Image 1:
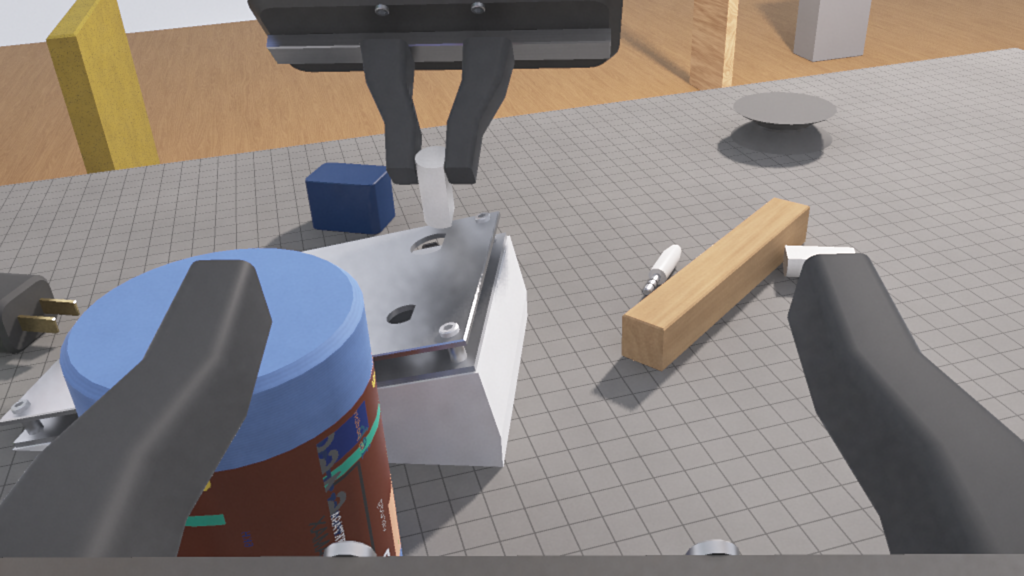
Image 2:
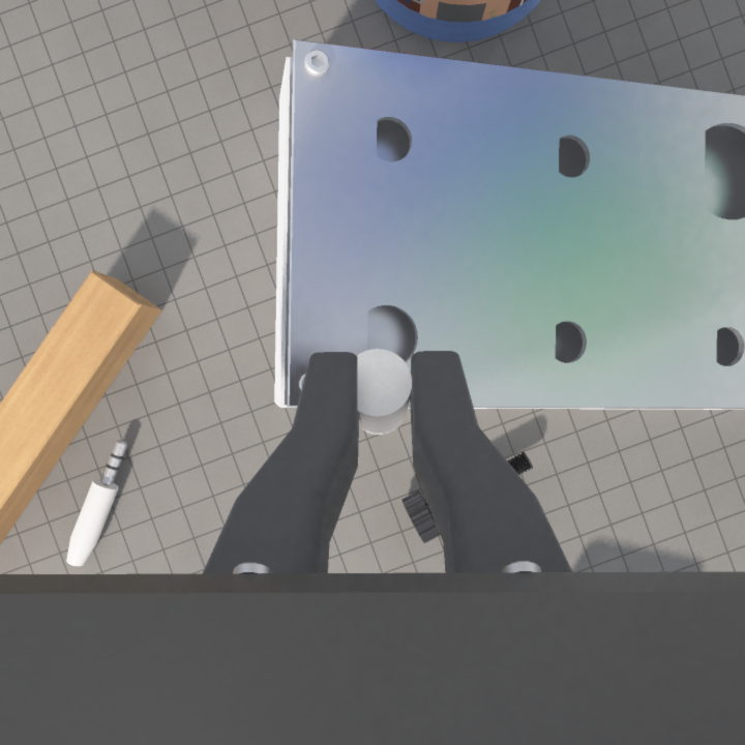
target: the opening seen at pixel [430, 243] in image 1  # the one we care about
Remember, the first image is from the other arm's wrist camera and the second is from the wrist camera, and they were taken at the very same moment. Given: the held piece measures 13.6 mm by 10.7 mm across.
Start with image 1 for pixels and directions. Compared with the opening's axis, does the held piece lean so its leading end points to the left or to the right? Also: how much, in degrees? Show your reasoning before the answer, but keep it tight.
Leading end at (442, 216)
20 mm back along its center line: (436, 173)
If it were straight, that would be at (426, 168)
The difference has a component of 8.1 px to the right
At about 2.78 px/mm, that's 8.1 / 2.78 = 2.9 mm
Its tail end leans asin(2.9 / 20) = 8° that way, so its leading end points to the left
Answer: left, 8°
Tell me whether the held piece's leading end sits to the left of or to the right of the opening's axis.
right
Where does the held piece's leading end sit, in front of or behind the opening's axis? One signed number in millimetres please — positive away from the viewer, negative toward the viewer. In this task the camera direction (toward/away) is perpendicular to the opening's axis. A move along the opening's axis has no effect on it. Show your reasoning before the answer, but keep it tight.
Image 1: leading end at (442, 216), opening at (430, 243)
Image 2: leading end at (378, 406), opening at (387, 337)
Let g be the gap along the axis, d the offset away from image 1's camera, and s the offset to the right in image 1
s ≈ 7.3 mm
In image 1 it looks 8.0 mm out along the axis: 0.92 g + 0.39 d = 8.0
In image 2 it looks 15.7 mm across the axis (down is positive): 1.0 d + 0.1 s = 15.7
Solving: g = 2.3 mm, d = 15.0 mm
Answer: 15.0
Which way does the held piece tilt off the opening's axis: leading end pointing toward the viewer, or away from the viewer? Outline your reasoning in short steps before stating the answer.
If it were straight, the held piece would be seen about 68° from end-on
It's seen about 52° from end-on
Its tail end leans 68 - 52 = 16° toward the viewer, so its leading end points away from the viewer
Answer: away
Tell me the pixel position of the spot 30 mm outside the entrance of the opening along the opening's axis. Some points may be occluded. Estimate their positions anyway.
(403, 167)
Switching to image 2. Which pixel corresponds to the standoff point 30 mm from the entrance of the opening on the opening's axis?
(422, 330)
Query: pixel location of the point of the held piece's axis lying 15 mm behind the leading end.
(378, 394)
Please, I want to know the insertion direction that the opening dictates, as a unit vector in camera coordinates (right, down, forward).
[-0.21, -0.01, 0.98]
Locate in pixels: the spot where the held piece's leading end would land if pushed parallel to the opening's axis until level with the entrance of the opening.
(376, 405)
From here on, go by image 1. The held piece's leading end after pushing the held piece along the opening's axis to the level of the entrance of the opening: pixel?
(444, 222)
